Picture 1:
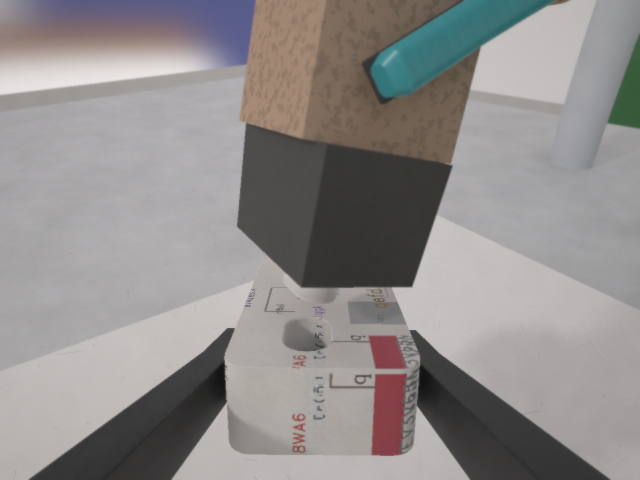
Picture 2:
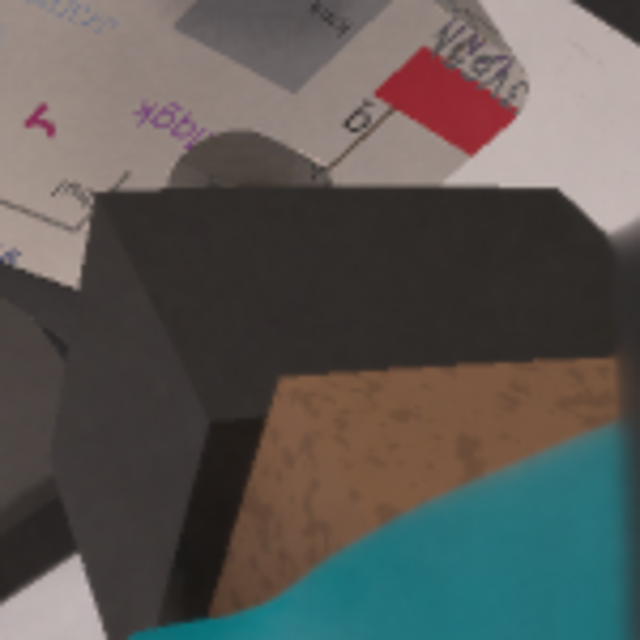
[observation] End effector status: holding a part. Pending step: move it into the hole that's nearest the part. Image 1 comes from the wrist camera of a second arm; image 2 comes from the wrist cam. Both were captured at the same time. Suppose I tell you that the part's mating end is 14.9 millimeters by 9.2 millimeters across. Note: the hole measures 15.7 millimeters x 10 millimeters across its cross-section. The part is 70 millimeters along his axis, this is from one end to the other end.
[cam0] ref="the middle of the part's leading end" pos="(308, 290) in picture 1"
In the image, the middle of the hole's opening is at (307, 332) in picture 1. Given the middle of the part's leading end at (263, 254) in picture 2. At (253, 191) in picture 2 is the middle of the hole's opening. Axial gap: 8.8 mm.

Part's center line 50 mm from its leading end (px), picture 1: (356, 44)
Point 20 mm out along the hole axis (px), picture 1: (307, 242)
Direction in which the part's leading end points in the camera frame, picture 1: [-0.18, 0.95, 0.24]
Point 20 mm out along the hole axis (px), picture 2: (327, 372)
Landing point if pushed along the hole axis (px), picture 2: (233, 180)
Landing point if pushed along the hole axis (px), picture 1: (308, 327)
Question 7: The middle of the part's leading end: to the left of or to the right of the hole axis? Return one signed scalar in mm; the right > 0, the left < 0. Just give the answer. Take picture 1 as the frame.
0.2
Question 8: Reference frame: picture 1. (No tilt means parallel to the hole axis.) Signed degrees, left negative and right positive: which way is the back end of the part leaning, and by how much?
+10°
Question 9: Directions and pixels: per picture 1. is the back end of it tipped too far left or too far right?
right
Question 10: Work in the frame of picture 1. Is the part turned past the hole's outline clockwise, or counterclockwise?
counterclockwise
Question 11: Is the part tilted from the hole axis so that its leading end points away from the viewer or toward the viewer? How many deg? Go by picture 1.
Toward, 1°
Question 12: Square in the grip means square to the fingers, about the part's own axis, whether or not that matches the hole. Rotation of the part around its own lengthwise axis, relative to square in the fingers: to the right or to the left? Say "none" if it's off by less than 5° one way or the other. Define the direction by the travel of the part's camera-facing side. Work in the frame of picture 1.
none
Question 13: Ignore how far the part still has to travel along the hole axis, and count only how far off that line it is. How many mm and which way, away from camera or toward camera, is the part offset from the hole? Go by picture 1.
2.5 mm away from the camera.
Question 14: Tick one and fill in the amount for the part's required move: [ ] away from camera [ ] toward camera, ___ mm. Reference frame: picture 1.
Toward camera, 2.5 mm
